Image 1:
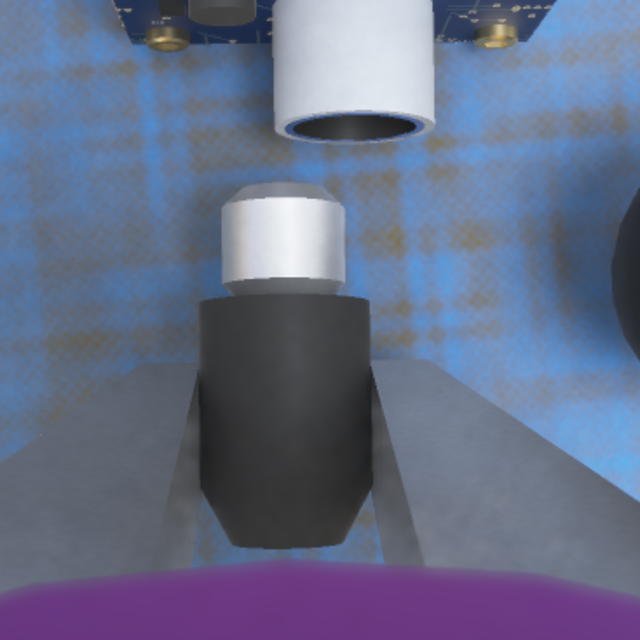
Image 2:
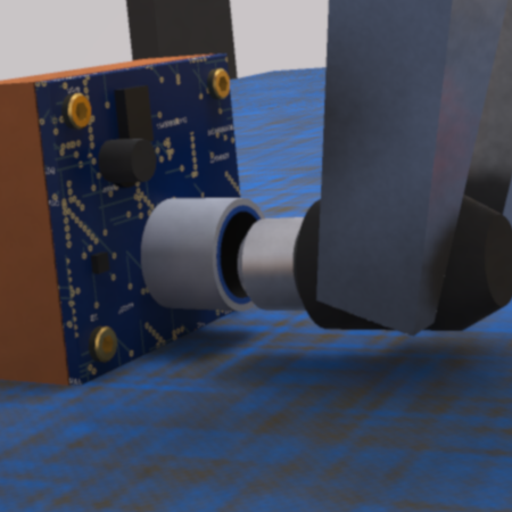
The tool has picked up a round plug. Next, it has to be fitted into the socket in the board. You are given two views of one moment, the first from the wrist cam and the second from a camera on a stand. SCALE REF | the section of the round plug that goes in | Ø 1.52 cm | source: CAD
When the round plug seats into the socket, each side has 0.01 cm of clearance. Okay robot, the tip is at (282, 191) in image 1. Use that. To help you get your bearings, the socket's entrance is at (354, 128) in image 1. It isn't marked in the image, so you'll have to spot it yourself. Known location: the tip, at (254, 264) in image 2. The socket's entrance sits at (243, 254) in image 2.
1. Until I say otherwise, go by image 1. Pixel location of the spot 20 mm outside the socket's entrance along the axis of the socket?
(357, 288)

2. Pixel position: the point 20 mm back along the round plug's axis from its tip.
(284, 351)

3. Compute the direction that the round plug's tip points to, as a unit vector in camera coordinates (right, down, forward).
[-0.02, -1.00, 0.04]

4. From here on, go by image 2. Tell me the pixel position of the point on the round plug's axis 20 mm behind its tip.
(361, 262)

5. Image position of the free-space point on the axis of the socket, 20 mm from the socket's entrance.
(344, 256)

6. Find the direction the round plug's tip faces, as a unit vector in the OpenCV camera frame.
[-0.85, 0.06, 0.52]

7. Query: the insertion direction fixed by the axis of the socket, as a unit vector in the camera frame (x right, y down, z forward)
[-0.86, 0.02, 0.51]

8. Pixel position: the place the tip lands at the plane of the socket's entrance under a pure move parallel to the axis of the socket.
(215, 263)

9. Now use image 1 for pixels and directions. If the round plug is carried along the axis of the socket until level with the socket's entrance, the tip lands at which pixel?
(281, 128)

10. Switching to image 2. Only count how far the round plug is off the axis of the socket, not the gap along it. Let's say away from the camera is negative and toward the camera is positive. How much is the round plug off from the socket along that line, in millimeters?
+9.0 mm

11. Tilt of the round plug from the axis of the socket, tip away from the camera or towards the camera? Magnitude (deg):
away, 1°

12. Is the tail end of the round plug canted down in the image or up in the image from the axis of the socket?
up
